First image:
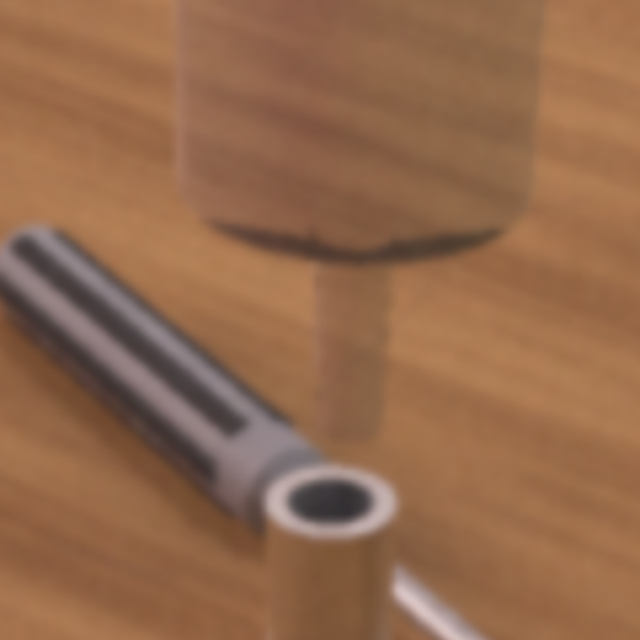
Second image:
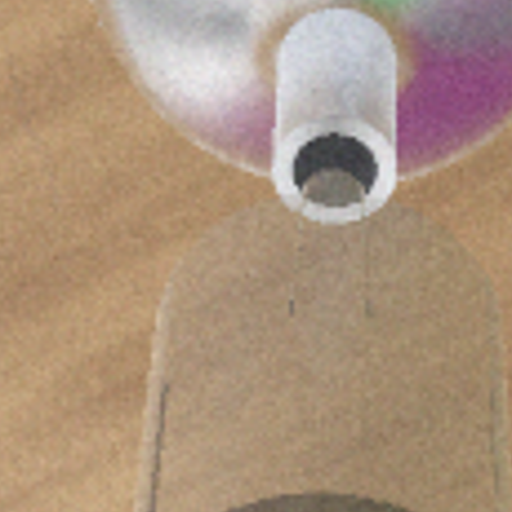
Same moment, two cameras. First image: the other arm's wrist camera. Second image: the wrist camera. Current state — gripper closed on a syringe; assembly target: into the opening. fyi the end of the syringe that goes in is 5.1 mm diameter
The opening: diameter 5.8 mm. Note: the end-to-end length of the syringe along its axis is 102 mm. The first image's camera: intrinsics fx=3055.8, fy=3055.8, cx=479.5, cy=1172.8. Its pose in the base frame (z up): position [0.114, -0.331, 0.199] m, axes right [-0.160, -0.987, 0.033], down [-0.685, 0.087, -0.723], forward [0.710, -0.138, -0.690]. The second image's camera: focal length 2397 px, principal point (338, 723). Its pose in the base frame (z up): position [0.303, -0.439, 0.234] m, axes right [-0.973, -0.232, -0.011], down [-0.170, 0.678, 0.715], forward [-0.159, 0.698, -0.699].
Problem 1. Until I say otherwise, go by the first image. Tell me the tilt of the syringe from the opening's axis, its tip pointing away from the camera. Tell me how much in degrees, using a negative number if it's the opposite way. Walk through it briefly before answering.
If it were straight, the syringe would be seen about 60° from end-on
It's seen about 61° from end-on
Its back end leans 61 - 60 = 1° away from the camera, so its tip points towards the camera
Answer: -1
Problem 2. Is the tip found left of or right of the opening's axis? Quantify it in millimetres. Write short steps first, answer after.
Tip at (349, 427), opening at (330, 501)
Gap along the axis ≈ 5.1 mm
Pushed straight in, it lands at (349, 497)
Its miss has a component of 18.7 px right
Scale that way ≈ 15.65 px/mm
Offset = 18.7 / 15.65 = 1.2 mm
Answer: 1.2 mm right
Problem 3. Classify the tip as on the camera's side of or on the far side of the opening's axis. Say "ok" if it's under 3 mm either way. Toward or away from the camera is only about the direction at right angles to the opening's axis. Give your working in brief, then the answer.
The first image: tip at (349, 427), opening at (330, 501)
The second image: tip at (333, 196), opening at (334, 170)
Let g be the gap along the axis, d the offset away from the first image's camera, and s the offset to the right in the first image
s ≈ 1.2 mm
In the first image it looks 4.6 mm out along the axis: 0.85 g + 0.52 d = 4.6
In the second image it looks 0.0 mm across the axis (right is positive): -0.94 d + 0.34 s = 0.0
Solving: g = 5.1 mm, d = 0.4 mm
Answer: ok
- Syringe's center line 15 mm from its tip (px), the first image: (355, 201)
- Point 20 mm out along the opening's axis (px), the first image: (330, 207)
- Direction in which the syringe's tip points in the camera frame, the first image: [-0.05, 0.73, 0.68]
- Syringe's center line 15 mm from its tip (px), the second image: (329, 329)
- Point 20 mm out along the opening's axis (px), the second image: (330, 349)
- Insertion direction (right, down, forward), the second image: [0.01, -0.72, 0.70]
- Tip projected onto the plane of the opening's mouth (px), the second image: (334, 154)
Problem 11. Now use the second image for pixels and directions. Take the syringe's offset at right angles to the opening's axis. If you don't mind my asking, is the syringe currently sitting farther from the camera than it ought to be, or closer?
closer
